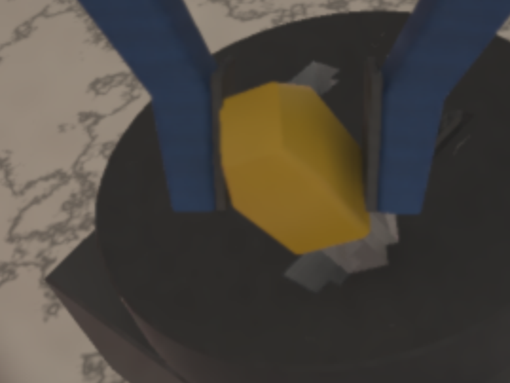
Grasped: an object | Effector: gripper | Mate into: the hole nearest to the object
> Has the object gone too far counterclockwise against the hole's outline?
Yes
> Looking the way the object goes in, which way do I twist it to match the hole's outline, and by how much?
Clockwise, 39°
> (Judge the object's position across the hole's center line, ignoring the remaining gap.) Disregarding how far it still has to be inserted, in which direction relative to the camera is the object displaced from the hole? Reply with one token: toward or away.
toward
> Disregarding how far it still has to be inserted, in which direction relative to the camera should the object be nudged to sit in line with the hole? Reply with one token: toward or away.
away
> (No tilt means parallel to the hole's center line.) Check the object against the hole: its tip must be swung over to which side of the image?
Left
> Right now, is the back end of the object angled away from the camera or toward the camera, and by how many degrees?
Toward the camera, 15 degrees
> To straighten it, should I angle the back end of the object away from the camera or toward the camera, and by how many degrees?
Away from the camera, 15 degrees
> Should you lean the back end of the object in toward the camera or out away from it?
away
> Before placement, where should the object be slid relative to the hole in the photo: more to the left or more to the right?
It should be slid more to the left.
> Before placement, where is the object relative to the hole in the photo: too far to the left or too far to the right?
It's too far to the right.
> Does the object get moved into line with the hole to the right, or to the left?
left
